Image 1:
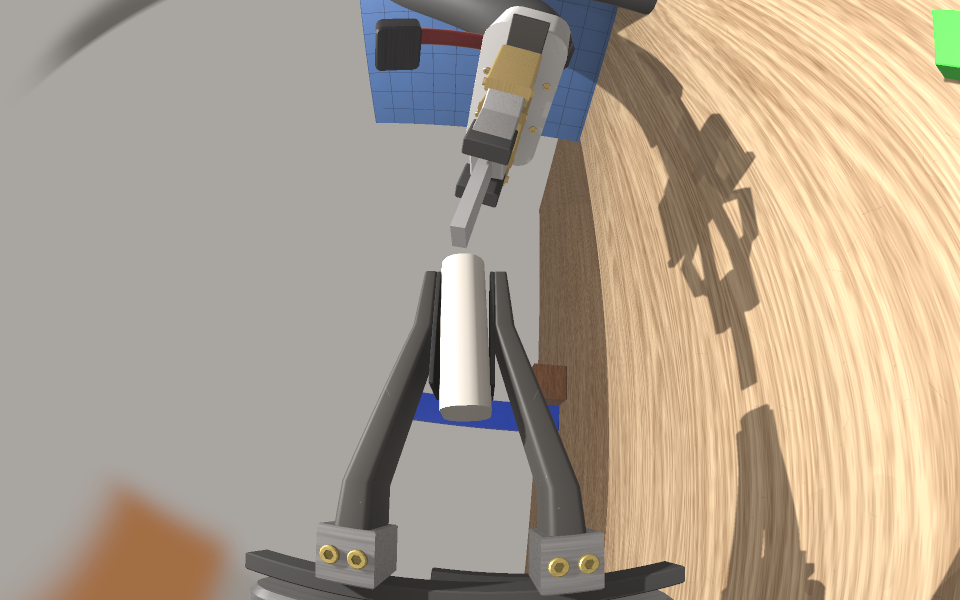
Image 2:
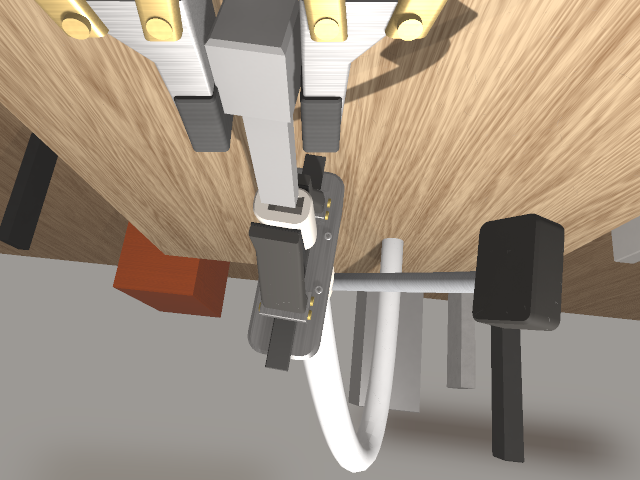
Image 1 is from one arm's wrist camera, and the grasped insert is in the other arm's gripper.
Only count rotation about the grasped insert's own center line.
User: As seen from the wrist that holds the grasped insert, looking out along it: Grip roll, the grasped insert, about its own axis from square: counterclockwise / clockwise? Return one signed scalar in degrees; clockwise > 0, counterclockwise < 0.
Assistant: 10.0

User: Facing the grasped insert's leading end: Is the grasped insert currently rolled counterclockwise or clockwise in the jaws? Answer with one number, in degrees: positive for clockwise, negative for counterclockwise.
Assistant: -10.0

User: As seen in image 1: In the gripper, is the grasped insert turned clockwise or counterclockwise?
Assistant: counterclockwise

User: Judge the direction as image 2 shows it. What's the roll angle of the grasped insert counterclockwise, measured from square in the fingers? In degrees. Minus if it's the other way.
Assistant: -10.0
